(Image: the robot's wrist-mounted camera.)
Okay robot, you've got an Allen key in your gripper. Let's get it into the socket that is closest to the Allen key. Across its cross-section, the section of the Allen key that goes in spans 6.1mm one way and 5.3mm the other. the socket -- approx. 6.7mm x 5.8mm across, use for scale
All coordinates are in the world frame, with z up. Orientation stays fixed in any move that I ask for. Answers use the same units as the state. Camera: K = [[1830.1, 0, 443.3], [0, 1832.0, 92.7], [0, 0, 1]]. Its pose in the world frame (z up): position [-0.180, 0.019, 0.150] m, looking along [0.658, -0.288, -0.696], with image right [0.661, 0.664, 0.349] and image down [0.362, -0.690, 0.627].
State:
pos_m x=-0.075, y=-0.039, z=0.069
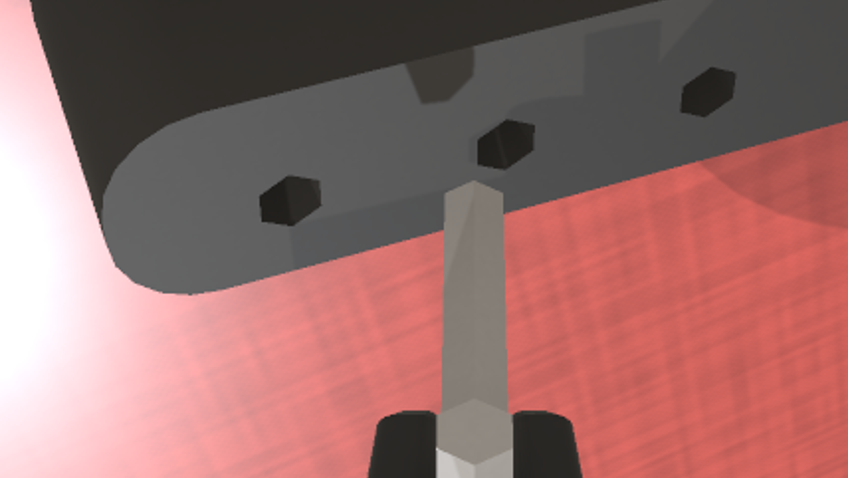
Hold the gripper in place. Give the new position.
x=-0.075, y=-0.039, z=0.069
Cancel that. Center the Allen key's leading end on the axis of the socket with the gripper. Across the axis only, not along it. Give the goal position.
x=-0.069, y=-0.036, z=0.069
